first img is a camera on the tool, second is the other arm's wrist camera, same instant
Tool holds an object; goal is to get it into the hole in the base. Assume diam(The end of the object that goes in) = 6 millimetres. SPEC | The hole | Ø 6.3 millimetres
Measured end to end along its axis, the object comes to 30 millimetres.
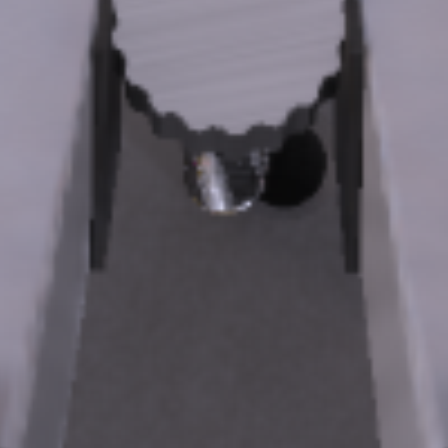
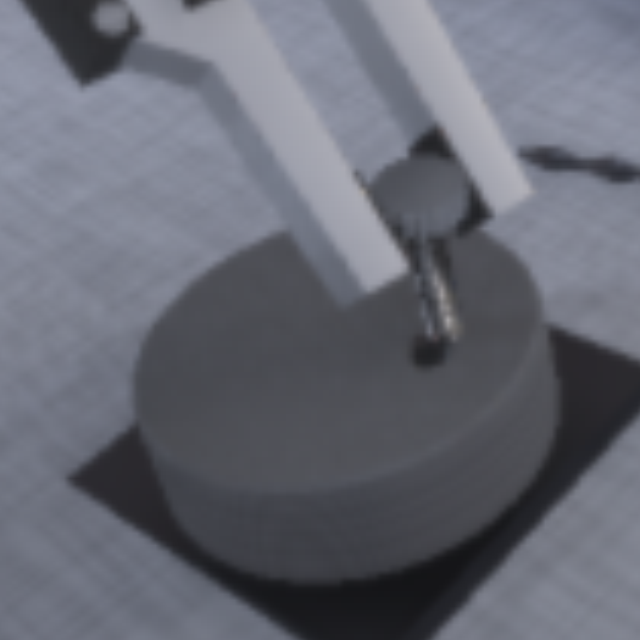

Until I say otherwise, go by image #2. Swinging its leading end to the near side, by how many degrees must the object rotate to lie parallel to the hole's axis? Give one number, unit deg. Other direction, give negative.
4

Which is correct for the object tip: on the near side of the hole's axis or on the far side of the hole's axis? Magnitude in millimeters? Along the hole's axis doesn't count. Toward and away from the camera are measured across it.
3.0 mm to the far side

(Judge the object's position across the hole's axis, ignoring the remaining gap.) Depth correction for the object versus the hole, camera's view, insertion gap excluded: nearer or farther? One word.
nearer

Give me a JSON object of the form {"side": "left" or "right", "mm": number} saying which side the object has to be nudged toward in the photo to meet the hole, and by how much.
{"side": "left", "mm": 3.2}
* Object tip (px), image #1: (224, 173)
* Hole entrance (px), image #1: (284, 158)
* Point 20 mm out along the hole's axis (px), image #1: (292, 76)
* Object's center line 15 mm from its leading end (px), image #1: (227, 99)
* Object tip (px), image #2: (445, 331)
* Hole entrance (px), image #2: (428, 349)
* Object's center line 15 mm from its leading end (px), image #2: (431, 259)
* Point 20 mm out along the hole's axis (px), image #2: (404, 248)
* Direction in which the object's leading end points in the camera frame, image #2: [0.12, 0.79, 0.60]
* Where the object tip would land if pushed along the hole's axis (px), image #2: (445, 332)
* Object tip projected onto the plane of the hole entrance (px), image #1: (224, 174)
